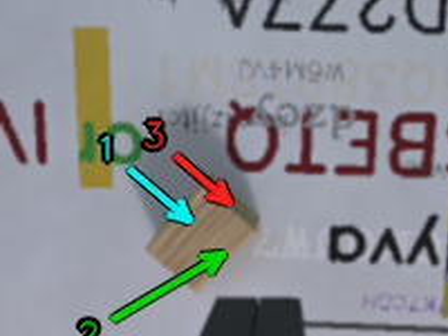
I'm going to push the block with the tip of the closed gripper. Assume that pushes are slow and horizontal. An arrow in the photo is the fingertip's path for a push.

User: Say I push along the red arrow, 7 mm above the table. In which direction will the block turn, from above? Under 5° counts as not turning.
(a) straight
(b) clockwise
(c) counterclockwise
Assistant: b
